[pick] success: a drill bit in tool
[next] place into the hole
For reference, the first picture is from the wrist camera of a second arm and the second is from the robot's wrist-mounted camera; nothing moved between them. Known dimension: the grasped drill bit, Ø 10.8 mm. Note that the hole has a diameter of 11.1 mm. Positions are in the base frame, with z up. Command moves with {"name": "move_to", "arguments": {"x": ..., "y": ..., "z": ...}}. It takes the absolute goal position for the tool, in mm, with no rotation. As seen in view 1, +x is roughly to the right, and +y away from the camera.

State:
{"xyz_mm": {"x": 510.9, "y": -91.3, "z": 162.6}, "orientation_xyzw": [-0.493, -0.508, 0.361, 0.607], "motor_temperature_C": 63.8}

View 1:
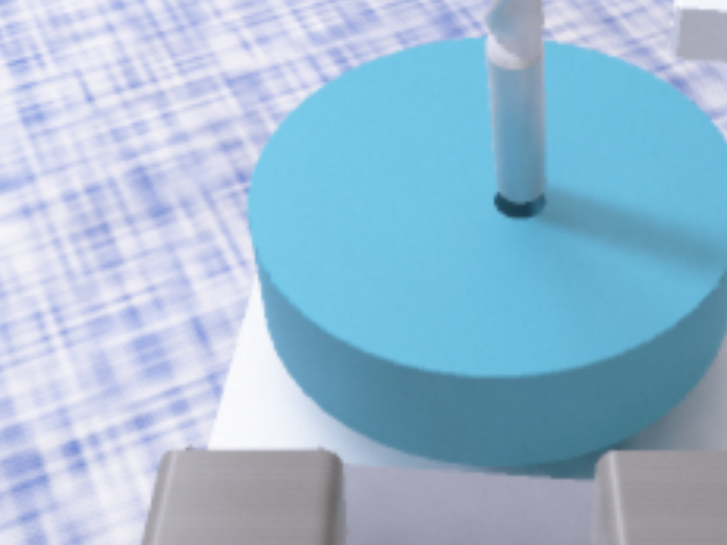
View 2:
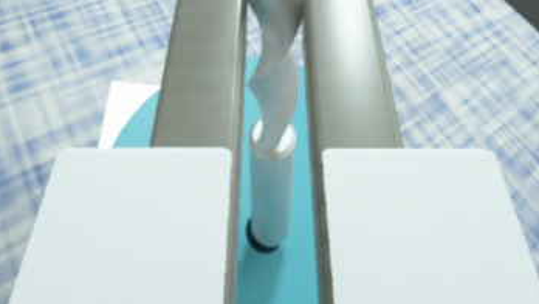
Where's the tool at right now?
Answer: {"x": 510.9, "y": -91.3, "z": 162.6}
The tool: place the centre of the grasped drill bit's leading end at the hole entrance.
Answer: {"name": "move_to", "arguments": {"x": 510.6, "y": -91.9, "z": 158.2}}
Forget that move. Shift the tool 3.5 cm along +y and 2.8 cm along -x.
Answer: {"name": "move_to", "arguments": {"x": 482.9, "y": -56.3, "z": 162.6}}
